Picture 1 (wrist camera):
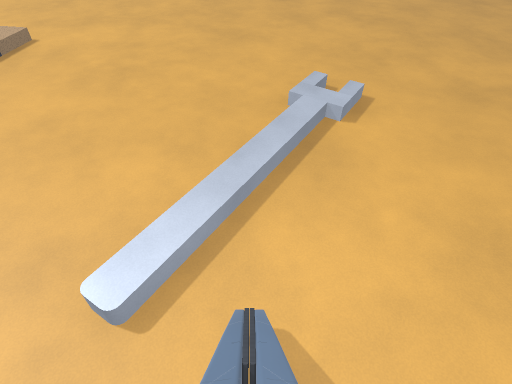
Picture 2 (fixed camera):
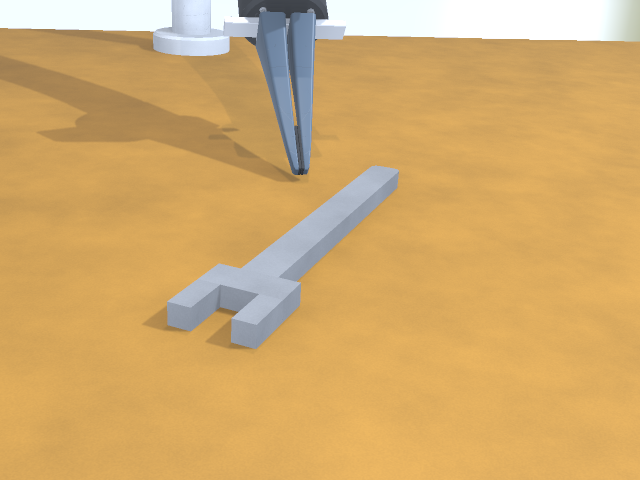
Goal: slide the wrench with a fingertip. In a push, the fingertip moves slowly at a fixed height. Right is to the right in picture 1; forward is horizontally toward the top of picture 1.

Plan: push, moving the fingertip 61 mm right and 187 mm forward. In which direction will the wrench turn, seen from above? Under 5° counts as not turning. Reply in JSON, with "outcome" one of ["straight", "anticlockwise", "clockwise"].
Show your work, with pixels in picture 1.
The push goes from [249, 318] to [330, 88].
In picture 1, it goes mostly up.
The center of mass is at [271, 145].
The push's line passes right of the center of mass.
Pushing up, right of the center of mass, turns it counterclockwise.
Answer: {"outcome": "anticlockwise"}
